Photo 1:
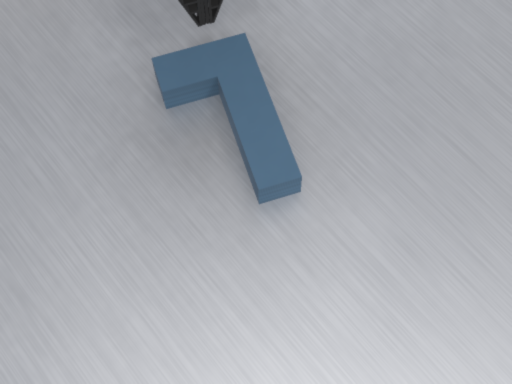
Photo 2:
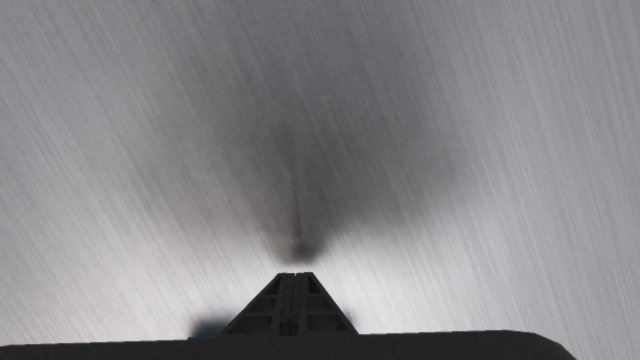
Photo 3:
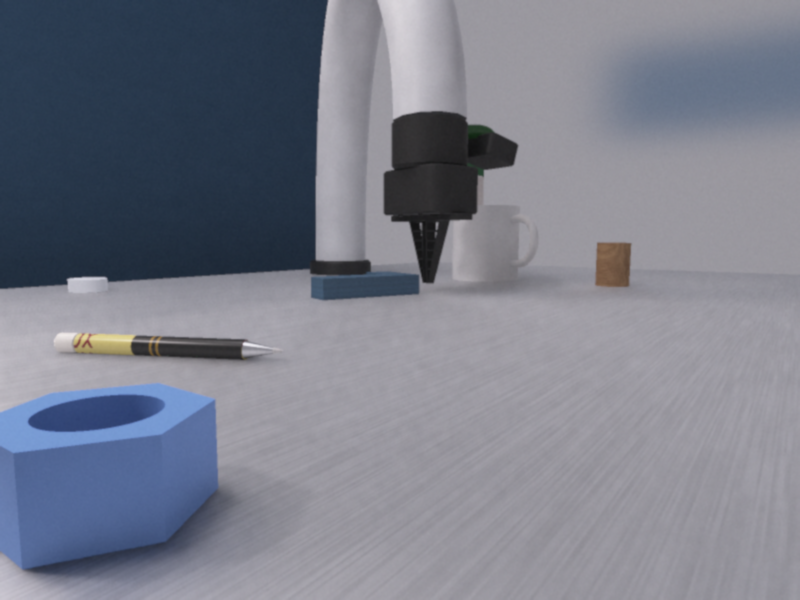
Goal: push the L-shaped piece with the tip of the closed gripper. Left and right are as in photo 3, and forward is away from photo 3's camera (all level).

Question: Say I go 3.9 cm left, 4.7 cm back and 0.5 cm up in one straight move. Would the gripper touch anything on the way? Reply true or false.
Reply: true
